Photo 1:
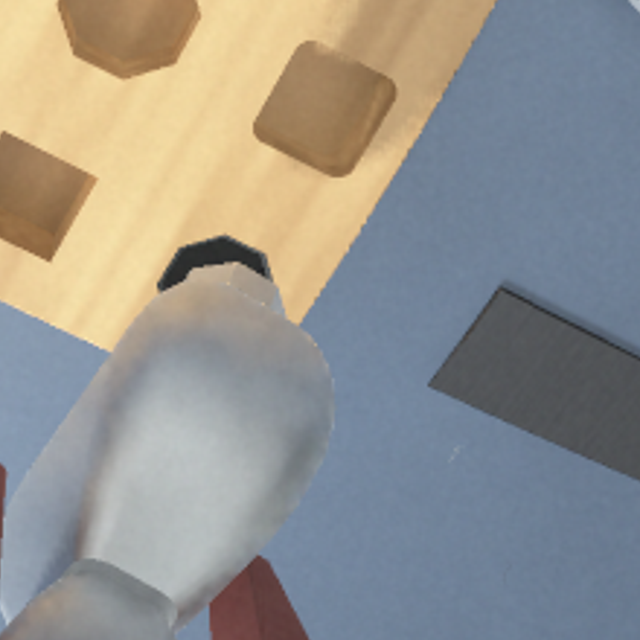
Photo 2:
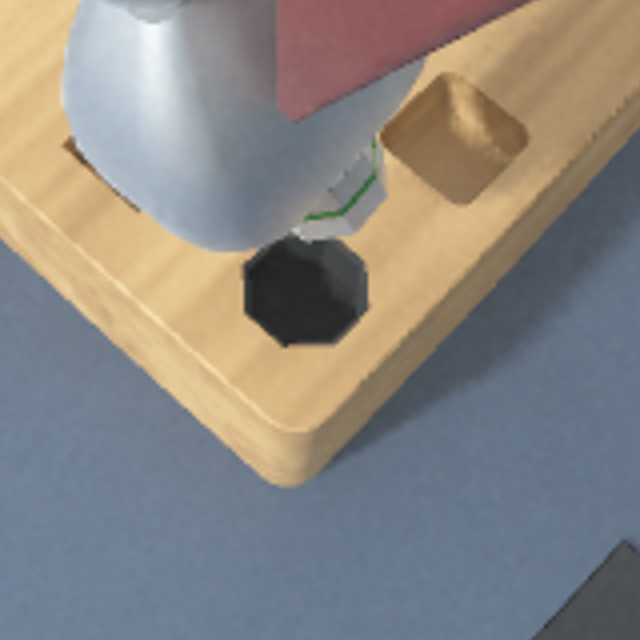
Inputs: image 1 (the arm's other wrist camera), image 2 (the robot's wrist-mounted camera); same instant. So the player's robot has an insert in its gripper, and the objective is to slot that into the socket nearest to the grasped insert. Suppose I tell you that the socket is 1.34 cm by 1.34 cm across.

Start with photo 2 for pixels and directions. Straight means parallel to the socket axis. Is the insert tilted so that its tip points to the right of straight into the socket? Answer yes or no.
yes

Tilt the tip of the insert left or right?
Left

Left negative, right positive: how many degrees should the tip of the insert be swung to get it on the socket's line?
-17°

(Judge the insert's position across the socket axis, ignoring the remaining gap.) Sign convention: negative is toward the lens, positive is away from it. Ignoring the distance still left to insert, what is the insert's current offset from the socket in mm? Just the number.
6

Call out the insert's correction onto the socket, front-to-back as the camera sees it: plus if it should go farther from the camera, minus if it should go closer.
-6 mm

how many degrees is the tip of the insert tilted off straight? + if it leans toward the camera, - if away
-3°

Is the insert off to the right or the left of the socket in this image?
The right
